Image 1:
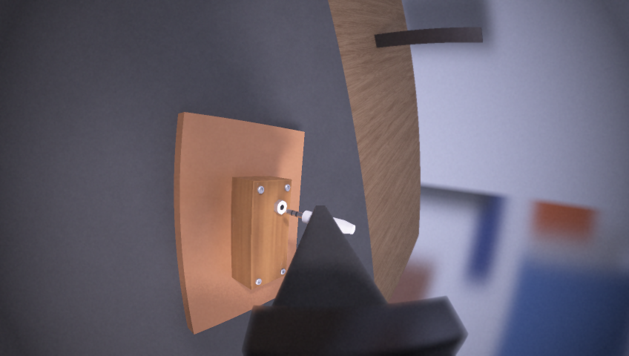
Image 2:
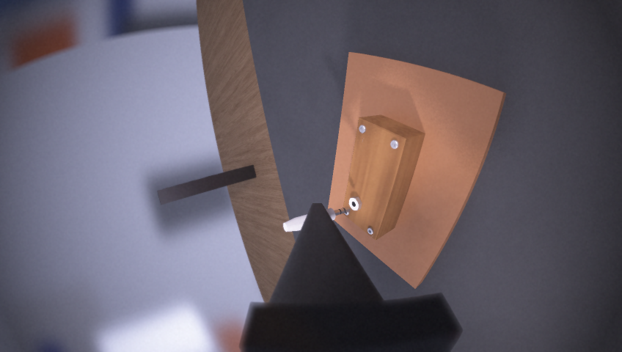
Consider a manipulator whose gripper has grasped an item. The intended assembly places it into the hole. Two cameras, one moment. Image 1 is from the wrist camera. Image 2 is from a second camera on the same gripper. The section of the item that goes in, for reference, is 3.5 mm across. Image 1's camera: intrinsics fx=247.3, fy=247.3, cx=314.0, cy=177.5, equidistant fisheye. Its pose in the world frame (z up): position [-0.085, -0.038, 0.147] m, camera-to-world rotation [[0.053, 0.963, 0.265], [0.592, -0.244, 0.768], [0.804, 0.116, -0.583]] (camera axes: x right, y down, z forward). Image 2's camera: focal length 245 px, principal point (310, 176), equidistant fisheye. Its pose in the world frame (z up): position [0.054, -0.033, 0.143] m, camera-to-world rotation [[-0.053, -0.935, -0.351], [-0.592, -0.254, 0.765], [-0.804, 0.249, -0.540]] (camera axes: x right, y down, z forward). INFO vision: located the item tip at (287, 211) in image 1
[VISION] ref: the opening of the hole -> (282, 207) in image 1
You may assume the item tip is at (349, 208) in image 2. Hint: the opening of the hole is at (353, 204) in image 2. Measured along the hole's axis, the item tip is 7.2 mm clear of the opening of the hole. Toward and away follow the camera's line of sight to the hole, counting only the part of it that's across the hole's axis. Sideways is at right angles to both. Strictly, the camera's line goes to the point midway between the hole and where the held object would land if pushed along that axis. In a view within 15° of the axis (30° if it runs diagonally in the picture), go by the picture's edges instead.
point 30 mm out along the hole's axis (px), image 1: (318, 216)
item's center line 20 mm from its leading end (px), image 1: (313, 218)
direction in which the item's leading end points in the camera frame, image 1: [-0.86, -0.16, 0.49]
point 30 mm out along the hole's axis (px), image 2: (319, 219)
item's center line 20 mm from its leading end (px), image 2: (323, 216)
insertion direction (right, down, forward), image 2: [0.80, -0.25, 0.54]
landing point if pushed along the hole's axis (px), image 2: (356, 205)
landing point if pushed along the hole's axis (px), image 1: (279, 209)
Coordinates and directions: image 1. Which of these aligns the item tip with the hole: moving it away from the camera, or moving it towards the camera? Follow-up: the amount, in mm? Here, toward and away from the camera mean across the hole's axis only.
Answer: 2 mm away
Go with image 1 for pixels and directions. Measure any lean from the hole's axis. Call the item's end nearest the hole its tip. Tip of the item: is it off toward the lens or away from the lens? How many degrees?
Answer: Toward the lens, 6°
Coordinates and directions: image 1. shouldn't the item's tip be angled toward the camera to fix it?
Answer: no
